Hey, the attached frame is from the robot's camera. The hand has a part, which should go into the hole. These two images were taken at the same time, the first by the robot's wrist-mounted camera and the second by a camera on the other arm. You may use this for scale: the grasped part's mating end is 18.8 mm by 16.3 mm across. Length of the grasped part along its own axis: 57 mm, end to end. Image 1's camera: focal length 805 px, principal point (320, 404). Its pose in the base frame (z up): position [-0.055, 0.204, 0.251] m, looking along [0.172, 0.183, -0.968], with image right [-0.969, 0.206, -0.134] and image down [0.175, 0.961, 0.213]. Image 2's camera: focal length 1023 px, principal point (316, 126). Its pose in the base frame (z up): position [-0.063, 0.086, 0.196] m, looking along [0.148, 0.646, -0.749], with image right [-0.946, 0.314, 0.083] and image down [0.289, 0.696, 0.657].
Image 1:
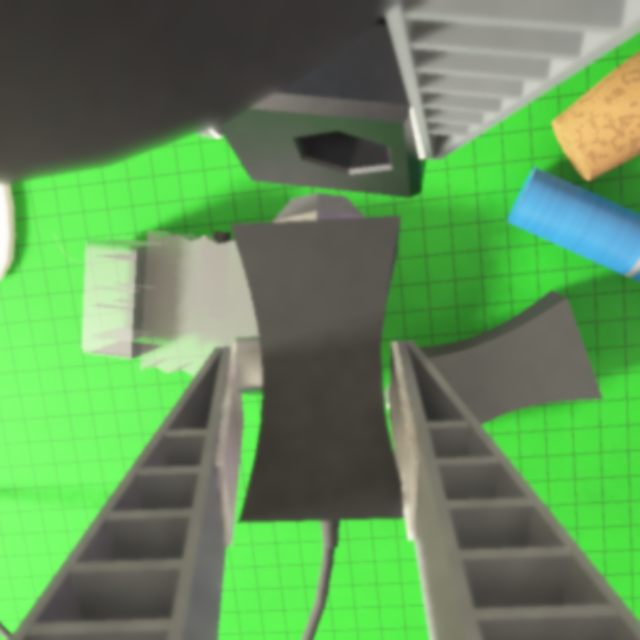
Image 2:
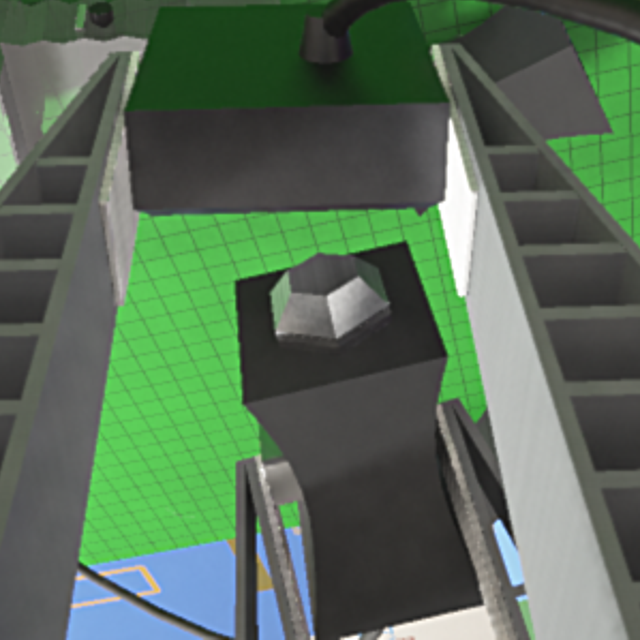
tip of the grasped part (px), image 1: (319, 202)
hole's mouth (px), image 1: (343, 153)
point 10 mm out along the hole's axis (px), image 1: (336, 203)
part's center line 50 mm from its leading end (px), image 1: (328, 477)
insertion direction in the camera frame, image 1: [0.16, -0.99, 0.07]
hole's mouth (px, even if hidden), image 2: (326, 155)
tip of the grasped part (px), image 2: (322, 273)
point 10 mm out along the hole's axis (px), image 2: (327, 215)
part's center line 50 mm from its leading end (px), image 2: (380, 520)
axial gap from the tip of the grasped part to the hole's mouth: 13.6 mm
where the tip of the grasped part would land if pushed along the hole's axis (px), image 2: (321, 189)
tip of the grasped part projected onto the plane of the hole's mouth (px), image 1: (331, 130)

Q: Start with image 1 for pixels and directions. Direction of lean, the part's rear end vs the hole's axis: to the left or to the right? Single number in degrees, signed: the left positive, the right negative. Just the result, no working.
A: -11

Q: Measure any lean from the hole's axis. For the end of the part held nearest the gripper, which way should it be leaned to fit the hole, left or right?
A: left

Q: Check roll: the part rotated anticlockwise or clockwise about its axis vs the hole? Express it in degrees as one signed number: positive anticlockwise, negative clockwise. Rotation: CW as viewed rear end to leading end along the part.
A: -4

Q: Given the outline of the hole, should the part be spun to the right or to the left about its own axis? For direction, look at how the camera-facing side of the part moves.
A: left

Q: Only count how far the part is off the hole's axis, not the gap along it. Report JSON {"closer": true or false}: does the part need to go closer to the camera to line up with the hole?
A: {"closer": false}

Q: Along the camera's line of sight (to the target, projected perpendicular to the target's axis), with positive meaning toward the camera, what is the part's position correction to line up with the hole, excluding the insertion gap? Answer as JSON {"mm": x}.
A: {"mm": -10.1}

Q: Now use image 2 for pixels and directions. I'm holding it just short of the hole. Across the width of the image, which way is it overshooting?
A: To the left.
